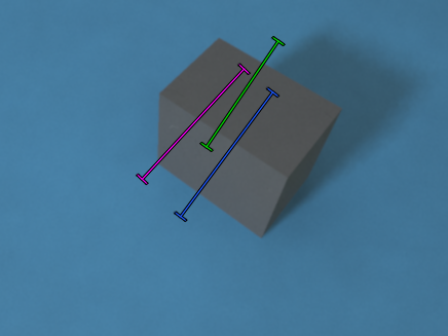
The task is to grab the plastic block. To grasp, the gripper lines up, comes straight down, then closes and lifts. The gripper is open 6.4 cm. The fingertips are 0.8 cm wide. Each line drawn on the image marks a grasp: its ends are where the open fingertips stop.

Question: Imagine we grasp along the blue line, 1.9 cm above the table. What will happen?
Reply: It's held firmly, and lifts cleanly.
